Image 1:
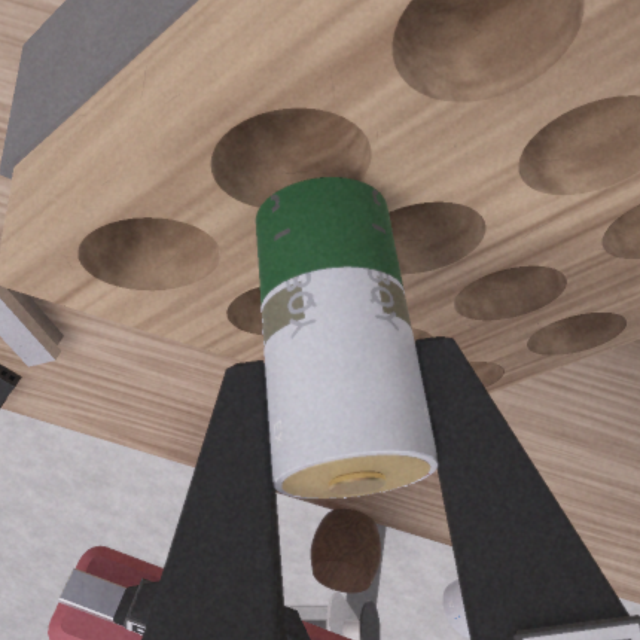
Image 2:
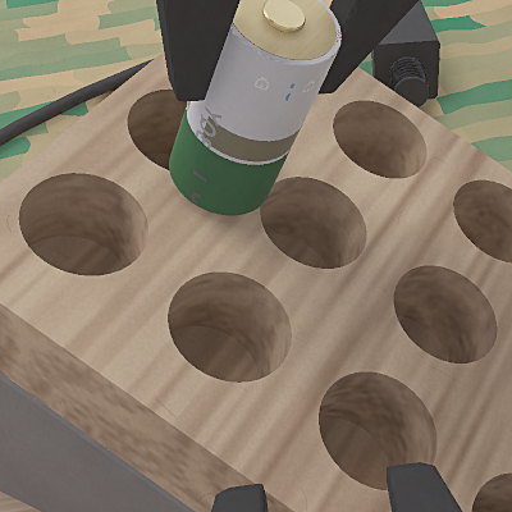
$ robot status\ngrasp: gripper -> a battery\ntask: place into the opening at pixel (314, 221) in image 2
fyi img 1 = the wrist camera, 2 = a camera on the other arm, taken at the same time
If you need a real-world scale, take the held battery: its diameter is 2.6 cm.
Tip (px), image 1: x=321, y=216
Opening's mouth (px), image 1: x=419, y=240
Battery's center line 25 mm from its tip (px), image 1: x=337, y=332
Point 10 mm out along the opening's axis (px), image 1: x=428, y=281
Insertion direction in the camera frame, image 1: [-0.11, -0.82, 0.56]
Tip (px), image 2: x=220, y=174
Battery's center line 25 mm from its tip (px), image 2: x=248, y=103
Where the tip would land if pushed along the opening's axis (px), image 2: x=218, y=178
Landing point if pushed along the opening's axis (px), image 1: x=320, y=210
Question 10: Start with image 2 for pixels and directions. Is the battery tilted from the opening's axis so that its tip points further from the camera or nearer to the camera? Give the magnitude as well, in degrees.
0°
